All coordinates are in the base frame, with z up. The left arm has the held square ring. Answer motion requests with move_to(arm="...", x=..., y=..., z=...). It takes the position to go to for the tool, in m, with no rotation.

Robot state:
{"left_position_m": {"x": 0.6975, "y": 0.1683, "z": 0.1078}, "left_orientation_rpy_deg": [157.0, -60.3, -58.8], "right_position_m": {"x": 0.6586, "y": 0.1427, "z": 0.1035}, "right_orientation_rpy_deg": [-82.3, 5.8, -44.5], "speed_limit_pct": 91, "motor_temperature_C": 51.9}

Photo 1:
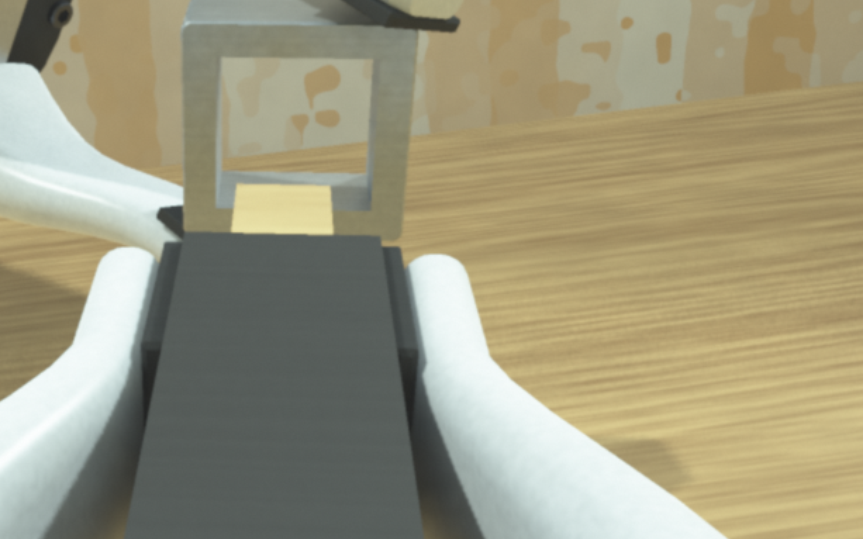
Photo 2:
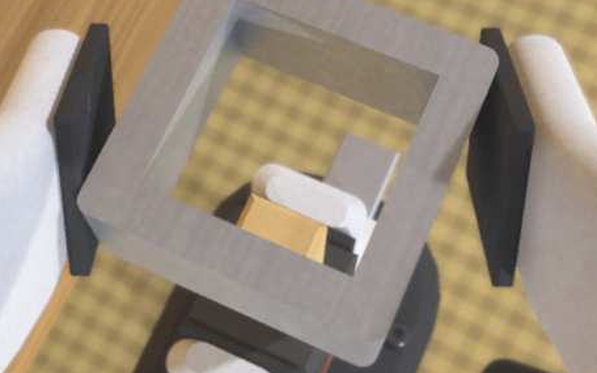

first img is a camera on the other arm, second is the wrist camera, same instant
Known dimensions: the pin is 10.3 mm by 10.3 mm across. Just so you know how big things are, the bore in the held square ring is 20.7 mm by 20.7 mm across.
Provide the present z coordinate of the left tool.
0.1078 m
